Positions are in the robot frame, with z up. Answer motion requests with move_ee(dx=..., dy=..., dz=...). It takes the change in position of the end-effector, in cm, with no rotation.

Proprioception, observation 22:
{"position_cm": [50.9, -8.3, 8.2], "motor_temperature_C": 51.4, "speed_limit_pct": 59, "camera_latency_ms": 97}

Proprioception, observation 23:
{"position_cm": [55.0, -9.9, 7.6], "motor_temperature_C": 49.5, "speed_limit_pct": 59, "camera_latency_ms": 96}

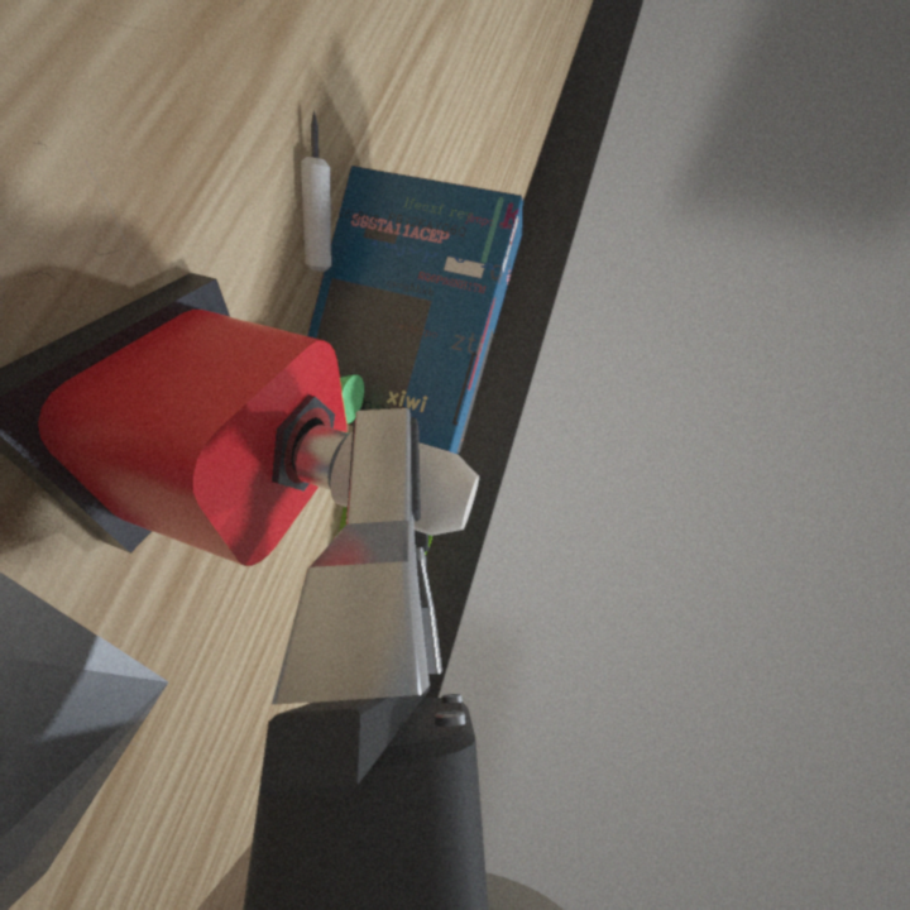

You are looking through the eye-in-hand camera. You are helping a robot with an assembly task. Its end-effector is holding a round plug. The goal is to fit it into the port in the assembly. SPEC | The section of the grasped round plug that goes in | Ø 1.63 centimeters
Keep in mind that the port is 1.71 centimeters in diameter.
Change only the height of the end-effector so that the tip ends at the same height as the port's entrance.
move_ee(dx=0.0, dy=0.0, dz=-0.2)
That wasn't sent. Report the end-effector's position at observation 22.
[50.9, -8.3, 8.2]
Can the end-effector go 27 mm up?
move_ee(dx=0.0, dy=0.0, dz=2.7)
